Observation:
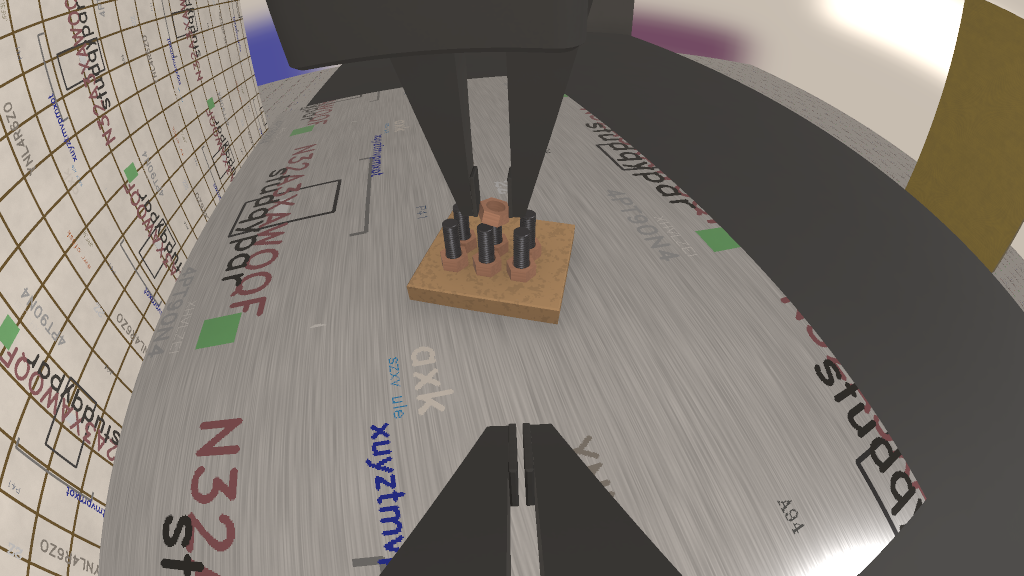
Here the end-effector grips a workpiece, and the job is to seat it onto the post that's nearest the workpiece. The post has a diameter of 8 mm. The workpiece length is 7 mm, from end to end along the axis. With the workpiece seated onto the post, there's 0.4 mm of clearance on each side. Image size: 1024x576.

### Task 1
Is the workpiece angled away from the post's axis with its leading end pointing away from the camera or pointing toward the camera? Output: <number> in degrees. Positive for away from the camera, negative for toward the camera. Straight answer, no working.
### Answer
+1
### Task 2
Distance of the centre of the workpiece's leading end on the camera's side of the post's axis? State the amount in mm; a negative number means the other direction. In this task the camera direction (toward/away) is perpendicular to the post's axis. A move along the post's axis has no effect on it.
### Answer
-1.1
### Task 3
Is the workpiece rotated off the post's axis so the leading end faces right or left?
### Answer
Left
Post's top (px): [485, 226]
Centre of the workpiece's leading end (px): [493, 218]
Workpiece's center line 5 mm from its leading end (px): [495, 209]
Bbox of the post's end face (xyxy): [476, 222, 493, 231]
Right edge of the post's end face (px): [493, 226]
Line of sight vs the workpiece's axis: 56°
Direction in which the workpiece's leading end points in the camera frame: [-0.22, 0.70, 0.68]
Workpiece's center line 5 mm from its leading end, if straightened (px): [492, 209]
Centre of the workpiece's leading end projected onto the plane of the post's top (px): [493, 225]
